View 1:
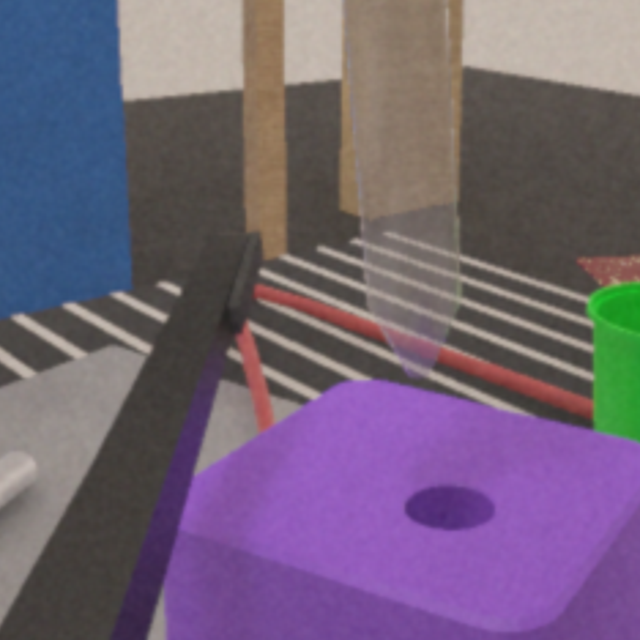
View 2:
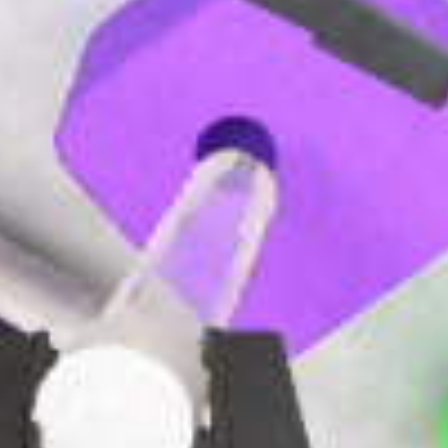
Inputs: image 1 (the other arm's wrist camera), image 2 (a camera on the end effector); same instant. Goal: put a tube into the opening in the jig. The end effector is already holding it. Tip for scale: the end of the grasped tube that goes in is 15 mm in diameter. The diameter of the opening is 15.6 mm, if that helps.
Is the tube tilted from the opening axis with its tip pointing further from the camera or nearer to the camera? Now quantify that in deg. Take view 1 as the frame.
8° further
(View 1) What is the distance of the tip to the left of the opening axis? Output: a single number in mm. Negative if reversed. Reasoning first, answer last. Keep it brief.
Tip at [419, 372], opening at [449, 504]
Gap along the axis ≈ 24.8 mm
Pushed straight in, it lands at [415, 506]
Its miss has a component of 33.9 px to the left
Scale that way ≈ 5.83 px/mm
Offset = 33.9 / 5.83 = 5.8 mm
Answer: 5.8
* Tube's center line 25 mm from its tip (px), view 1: [410, 234]
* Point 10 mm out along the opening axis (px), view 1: [451, 452]
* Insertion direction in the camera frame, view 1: [-0.03, 0.96, 0.27]
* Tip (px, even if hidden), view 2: [241, 174]
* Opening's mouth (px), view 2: [236, 155]
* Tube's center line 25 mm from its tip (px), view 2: [222, 211]
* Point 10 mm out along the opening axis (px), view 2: [235, 174]
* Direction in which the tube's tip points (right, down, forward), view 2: [0.18, -0.32, 0.93]
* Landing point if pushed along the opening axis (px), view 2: [243, 127]
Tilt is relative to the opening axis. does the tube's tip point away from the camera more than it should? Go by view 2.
yes
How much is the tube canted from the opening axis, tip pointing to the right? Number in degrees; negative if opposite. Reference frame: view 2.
6
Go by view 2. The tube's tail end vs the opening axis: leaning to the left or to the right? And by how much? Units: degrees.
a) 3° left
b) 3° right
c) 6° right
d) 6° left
d
